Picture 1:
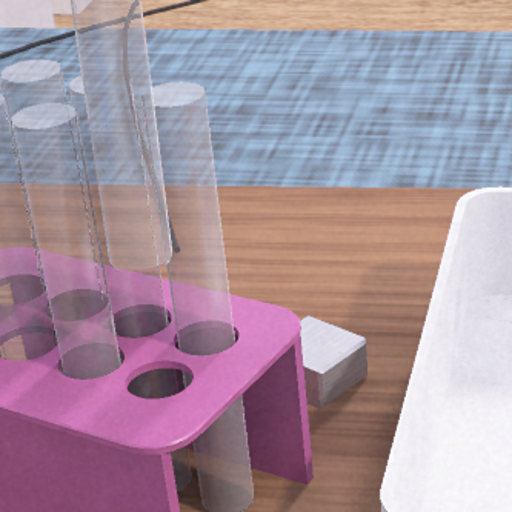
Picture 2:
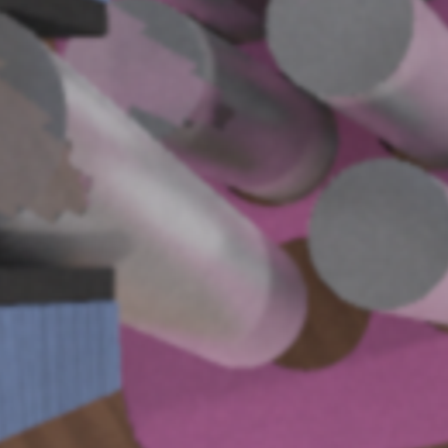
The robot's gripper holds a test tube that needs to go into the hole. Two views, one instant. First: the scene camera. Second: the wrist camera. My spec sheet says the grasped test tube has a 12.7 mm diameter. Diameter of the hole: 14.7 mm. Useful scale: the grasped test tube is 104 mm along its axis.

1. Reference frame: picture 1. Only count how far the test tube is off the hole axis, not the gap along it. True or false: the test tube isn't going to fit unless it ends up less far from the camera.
False

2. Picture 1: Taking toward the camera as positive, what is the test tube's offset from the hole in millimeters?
0.9 mm
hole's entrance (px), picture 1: (159, 379)
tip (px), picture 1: (141, 261)
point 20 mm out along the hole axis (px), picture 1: (146, 298)
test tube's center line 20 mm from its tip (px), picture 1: (128, 166)
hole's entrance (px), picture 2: (305, 303)
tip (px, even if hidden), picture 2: (243, 302)
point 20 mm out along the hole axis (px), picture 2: (266, 296)
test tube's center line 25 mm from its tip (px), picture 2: (199, 275)
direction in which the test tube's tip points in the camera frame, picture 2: [0.11, 0.09, 0.99]
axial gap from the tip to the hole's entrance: 29.1 mm
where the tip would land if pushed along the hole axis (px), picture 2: (302, 312)
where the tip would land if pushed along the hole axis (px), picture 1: (161, 381)

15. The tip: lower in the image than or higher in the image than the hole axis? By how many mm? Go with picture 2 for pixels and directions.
0.9 mm lower

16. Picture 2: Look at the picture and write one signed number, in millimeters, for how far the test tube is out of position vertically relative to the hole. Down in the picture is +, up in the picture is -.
+0.9 mm
